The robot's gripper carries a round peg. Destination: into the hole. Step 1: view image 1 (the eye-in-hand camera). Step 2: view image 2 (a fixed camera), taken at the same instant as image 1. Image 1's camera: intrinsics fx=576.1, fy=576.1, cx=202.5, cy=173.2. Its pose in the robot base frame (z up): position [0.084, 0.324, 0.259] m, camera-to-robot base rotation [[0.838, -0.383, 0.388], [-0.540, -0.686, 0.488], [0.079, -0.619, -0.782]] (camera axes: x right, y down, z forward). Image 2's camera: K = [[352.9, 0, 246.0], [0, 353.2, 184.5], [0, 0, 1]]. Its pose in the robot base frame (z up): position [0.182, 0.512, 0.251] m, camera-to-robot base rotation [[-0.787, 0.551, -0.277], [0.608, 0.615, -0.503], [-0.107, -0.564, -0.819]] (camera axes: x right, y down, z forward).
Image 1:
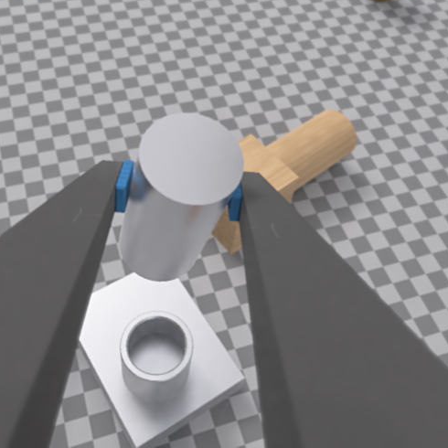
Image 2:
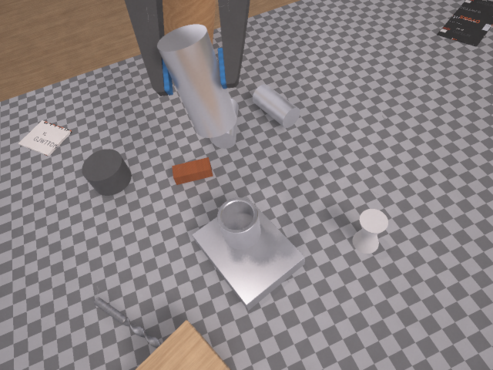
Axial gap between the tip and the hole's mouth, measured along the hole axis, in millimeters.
84.0 mm

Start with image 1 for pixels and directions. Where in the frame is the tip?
(159, 243)

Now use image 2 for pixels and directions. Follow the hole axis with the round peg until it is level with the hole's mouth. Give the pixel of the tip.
(237, 208)

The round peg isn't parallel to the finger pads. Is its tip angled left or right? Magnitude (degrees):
right, 8°

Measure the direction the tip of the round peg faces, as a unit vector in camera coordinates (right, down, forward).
[0.25, 0.65, 0.71]

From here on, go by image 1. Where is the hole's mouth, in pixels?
(156, 344)

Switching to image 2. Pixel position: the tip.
(216, 123)

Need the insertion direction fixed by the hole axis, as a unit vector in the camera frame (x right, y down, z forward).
[0.11, 0.56, 0.82]

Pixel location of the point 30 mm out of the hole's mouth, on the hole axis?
(231, 190)

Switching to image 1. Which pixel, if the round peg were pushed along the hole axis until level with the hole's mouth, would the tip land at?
(155, 357)

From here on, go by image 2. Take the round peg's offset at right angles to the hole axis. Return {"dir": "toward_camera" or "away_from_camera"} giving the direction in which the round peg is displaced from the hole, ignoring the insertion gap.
{"dir": "away_from_camera"}

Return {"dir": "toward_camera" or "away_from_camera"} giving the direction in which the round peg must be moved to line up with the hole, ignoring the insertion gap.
{"dir": "toward_camera"}

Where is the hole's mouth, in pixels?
(237, 214)

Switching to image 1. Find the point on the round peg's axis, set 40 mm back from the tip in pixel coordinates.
(187, 170)

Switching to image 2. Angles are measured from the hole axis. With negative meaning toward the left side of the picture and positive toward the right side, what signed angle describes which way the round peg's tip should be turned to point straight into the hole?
-6°

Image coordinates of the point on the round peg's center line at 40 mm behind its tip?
(186, 50)

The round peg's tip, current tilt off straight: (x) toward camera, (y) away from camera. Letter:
x

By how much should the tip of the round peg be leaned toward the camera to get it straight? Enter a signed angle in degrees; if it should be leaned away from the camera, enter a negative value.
-9°

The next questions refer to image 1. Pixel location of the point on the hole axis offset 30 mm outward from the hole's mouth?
(158, 311)
